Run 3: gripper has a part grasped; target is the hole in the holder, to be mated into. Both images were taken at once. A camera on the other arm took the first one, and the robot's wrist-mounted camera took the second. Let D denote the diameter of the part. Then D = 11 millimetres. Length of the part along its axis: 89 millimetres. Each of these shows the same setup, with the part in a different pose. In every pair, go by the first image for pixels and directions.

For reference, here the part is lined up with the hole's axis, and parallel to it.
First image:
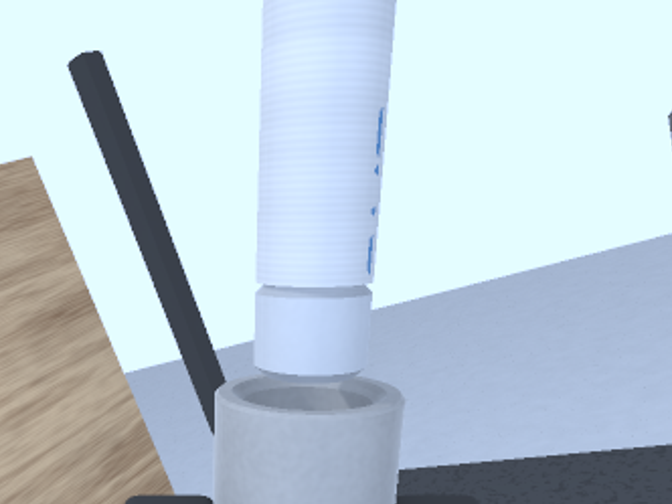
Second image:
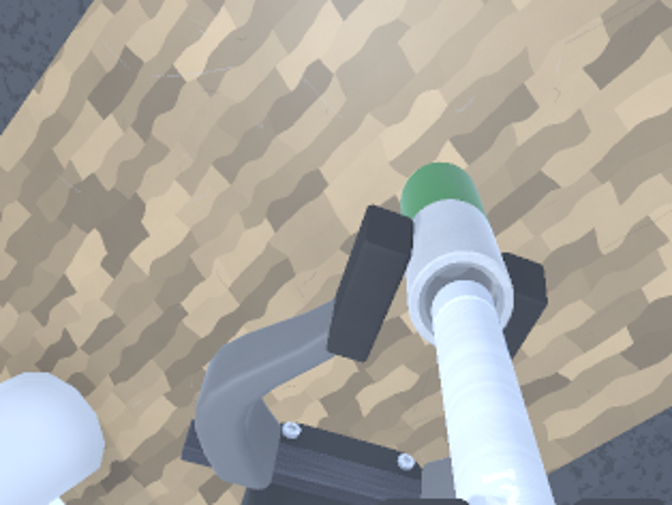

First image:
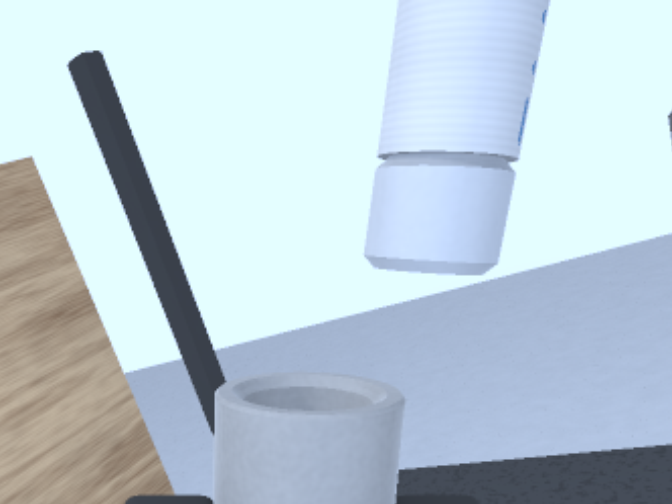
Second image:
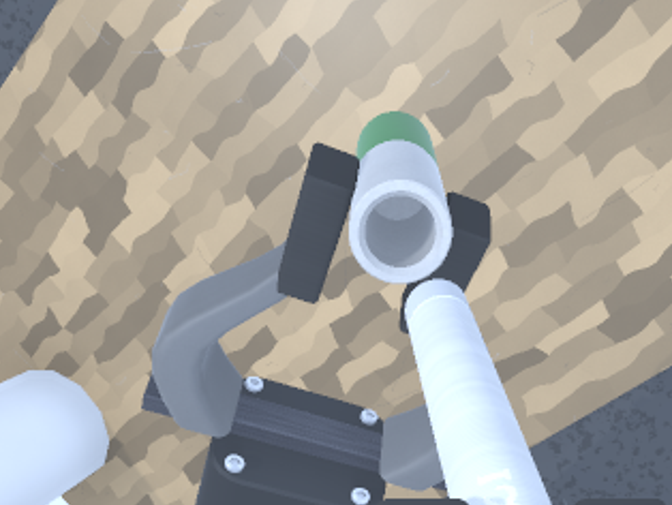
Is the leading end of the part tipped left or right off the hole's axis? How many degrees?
left, 3.5°

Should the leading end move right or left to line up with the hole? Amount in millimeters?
left, 10 mm

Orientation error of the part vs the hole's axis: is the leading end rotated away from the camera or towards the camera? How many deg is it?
towards, 2.2°
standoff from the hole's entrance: 12 mm
